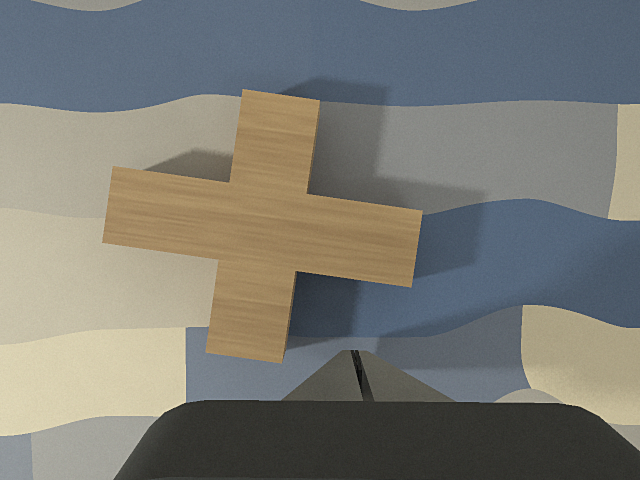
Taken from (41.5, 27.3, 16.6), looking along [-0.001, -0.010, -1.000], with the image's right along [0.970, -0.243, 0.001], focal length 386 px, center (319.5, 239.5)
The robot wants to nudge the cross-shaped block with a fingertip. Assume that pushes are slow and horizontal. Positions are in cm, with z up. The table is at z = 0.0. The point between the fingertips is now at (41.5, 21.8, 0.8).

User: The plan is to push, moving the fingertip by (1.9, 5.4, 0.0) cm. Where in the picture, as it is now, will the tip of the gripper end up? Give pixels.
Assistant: (366, 225)

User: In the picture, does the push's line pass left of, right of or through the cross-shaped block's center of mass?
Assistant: Right of it

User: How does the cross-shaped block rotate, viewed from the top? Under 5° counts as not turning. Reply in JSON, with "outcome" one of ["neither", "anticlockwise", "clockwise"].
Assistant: {"outcome": "anticlockwise"}

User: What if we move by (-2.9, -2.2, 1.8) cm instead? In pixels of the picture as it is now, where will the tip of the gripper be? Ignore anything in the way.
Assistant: (295, 459)

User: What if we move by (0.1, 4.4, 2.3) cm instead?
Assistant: (330, 264)
